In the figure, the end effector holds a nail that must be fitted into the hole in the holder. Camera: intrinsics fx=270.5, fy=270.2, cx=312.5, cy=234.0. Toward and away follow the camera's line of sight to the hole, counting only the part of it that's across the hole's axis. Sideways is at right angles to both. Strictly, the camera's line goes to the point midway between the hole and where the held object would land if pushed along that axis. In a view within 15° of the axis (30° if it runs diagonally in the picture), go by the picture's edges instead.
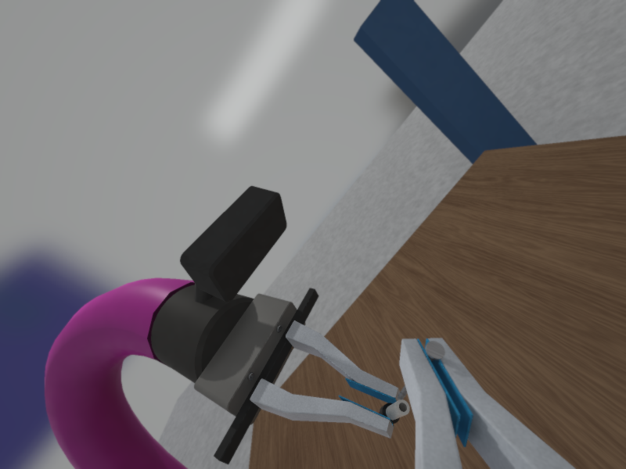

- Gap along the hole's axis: 2.1 mm
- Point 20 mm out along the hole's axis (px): (416, 400)

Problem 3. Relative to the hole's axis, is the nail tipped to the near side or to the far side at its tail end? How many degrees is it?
0 degrees
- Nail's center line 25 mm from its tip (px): (411, 382)

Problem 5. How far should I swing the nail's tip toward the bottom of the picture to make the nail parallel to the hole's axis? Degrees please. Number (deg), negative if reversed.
-6

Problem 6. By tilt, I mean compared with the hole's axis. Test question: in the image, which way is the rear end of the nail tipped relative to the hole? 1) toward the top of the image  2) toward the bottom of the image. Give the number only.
1
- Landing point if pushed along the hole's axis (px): (397, 399)
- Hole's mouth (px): (402, 407)
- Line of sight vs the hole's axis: 18 degrees
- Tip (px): (398, 399)
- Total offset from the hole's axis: 3.5 mm
